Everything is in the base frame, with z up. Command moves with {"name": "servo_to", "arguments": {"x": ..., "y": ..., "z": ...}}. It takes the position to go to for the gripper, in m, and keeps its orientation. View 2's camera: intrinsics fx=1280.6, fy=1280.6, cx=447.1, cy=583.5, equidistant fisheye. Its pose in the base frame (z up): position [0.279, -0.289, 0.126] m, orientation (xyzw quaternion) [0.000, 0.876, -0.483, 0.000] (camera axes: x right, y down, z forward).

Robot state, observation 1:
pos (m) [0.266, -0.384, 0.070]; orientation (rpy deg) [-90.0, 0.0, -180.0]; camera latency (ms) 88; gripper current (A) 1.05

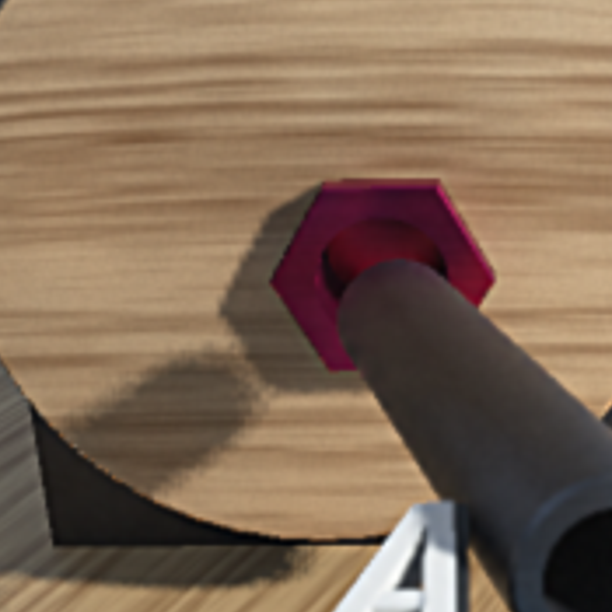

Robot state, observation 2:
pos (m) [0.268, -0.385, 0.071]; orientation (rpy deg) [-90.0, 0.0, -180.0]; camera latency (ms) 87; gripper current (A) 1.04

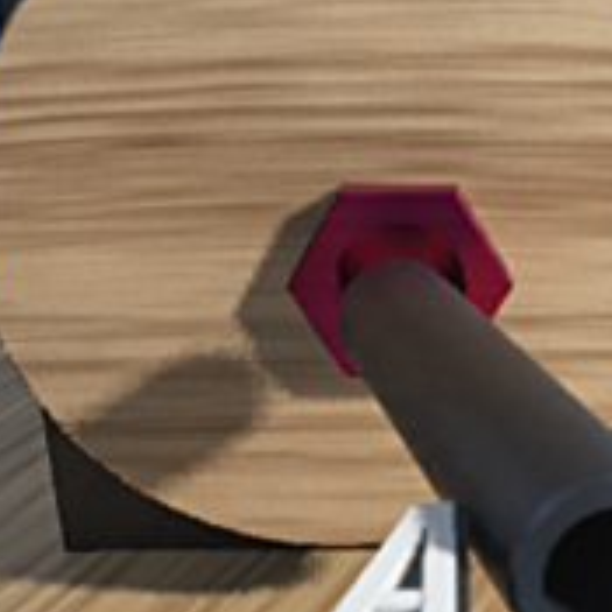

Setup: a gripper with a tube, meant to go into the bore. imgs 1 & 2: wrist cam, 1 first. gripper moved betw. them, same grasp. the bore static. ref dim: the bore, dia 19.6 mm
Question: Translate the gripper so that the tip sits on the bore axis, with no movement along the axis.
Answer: {"name": "servo_to", "arguments": {"x": 0.268, "y": -0.385, "z": 0.072}}
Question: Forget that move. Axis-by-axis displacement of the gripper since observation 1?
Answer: [0.002, -0.001, 0.001]
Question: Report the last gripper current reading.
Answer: 1.04 A
